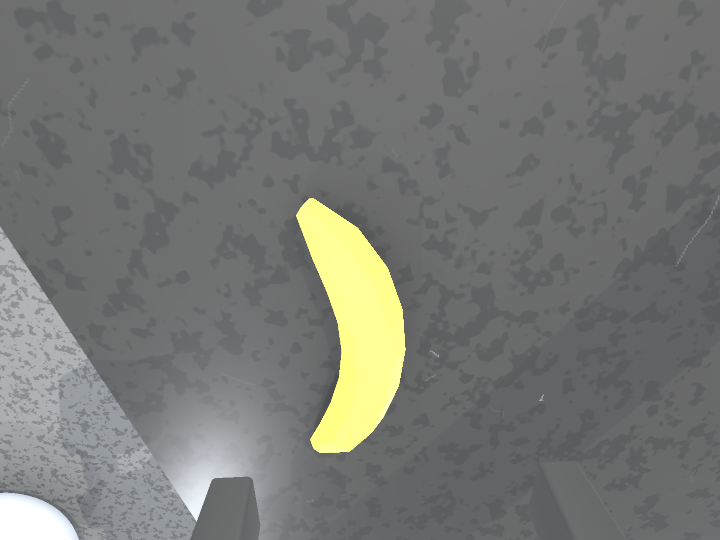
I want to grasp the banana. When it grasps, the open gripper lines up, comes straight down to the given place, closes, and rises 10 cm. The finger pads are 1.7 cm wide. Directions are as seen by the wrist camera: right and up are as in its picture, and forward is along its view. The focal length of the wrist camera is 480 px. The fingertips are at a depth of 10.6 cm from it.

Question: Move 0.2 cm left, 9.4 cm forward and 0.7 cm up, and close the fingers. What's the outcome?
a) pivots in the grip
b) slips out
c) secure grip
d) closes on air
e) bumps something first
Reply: d

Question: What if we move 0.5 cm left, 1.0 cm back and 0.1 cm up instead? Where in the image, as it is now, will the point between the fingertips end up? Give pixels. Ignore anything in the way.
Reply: [372, 513]

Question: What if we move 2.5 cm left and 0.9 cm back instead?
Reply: [275, 517]

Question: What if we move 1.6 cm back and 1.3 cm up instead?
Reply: [402, 466]

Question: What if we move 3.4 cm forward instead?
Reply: [387, 441]

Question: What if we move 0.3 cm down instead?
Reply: [396, 509]

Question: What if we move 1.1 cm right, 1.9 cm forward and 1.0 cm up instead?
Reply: [433, 424]
